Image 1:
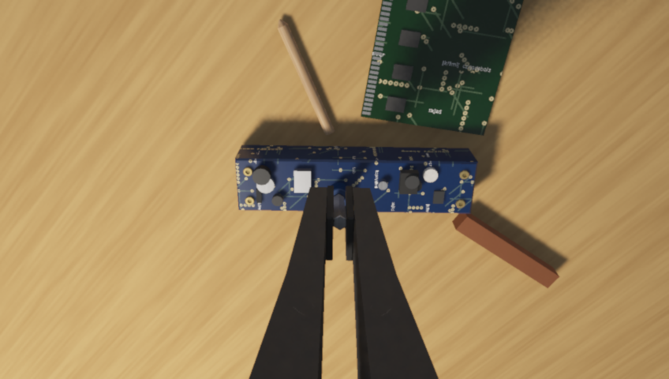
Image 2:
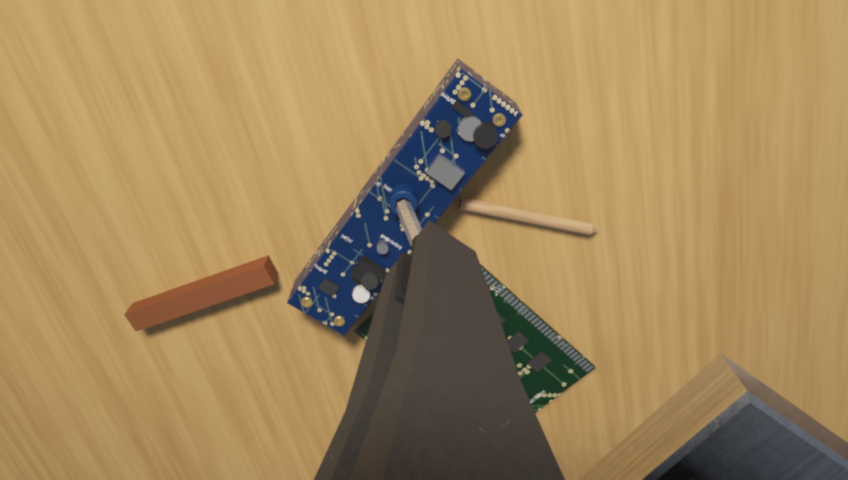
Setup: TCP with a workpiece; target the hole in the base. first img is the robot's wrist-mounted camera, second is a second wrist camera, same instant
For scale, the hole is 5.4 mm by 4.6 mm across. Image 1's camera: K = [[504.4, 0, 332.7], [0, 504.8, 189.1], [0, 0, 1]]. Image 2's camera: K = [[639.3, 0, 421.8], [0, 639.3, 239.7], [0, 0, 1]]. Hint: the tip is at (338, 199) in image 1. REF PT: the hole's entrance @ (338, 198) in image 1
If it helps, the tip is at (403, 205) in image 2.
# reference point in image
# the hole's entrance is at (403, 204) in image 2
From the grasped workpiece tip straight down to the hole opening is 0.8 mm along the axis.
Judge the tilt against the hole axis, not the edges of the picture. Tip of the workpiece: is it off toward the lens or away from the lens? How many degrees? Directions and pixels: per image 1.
Away from the lens, 17°

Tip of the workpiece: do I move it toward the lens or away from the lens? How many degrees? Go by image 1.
Toward the lens, 17°

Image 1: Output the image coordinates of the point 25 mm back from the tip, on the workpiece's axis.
(339, 209)

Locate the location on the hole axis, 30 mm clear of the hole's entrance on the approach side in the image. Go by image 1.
(338, 234)

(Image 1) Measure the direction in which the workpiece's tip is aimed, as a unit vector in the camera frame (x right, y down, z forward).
[0.00, -0.13, 0.99]

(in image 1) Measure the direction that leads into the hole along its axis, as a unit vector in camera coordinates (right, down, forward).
[0.01, -0.42, 0.91]

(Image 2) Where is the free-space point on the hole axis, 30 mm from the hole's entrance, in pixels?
(400, 246)

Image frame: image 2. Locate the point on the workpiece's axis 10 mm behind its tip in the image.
(410, 222)

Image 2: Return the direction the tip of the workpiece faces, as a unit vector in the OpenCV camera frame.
[-0.25, -0.58, 0.78]

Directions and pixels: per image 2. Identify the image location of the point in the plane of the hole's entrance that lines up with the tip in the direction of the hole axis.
(403, 204)

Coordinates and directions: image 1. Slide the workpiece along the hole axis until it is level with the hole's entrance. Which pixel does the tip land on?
(338, 198)

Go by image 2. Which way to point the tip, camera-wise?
Away from the camera.

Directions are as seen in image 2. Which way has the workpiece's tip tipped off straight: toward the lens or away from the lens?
Toward the lens, by 9°.
